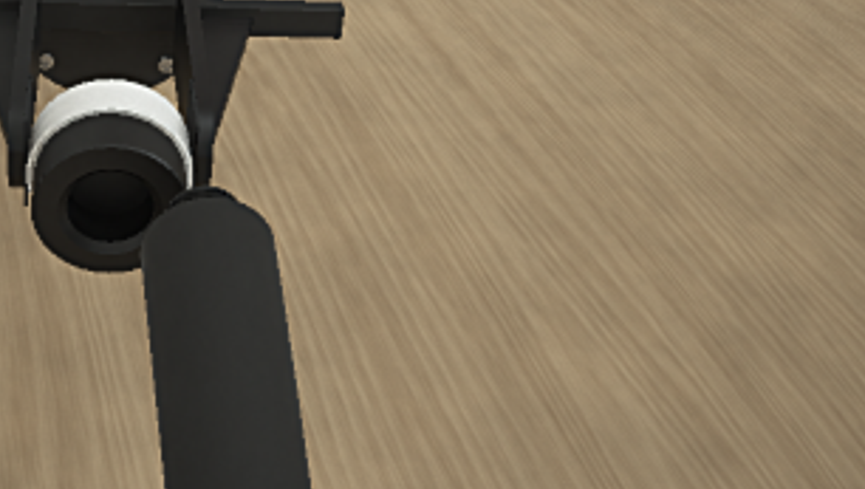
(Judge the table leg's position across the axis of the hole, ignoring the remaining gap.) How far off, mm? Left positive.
-18 mm
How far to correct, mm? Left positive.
18 mm
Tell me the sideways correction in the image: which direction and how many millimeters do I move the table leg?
Left, 18 mm
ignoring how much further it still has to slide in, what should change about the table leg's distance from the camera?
make it farther
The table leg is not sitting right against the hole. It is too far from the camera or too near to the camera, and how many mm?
Too near to the camera, by 2 mm.
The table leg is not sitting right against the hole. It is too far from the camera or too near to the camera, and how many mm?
Too near to the camera, by 2 mm.
